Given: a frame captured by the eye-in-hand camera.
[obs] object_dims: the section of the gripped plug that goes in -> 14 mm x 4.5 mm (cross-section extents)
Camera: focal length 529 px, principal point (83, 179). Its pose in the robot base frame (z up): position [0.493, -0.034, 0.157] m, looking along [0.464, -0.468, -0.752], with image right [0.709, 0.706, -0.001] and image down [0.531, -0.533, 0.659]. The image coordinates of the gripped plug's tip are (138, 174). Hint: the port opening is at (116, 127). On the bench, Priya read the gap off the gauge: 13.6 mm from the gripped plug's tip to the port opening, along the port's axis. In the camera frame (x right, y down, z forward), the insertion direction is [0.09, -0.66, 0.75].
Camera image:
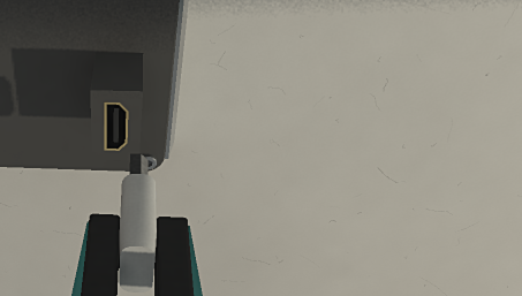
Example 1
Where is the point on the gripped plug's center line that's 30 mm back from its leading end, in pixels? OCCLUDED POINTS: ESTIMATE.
(136, 265)
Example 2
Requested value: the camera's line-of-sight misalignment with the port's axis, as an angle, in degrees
36°
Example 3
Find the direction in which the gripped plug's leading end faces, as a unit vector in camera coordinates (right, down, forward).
[0.09, -0.66, 0.75]
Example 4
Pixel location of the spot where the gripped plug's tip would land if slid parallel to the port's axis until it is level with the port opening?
(138, 142)
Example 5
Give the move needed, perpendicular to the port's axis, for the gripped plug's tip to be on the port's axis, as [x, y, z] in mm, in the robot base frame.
[-7.9, -1.2, -0.5]
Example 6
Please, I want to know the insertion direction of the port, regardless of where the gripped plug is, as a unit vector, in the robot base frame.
[0.06, 0.06, -1.00]
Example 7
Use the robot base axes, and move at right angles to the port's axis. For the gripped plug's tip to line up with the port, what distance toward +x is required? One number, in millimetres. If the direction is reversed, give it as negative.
-7.9
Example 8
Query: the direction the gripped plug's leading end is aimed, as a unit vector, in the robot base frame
[0.06, 0.06, -1.00]
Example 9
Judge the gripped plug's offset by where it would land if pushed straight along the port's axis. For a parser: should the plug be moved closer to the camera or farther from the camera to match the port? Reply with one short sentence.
It should be moved closer to the camera.
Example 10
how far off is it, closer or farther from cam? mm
farther, 4.8 mm
